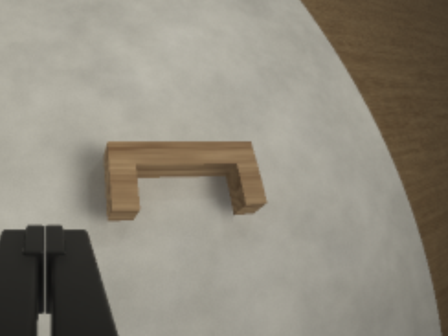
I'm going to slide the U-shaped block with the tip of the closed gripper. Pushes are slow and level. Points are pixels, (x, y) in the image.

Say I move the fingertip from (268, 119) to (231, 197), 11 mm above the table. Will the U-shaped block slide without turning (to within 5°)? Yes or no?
No
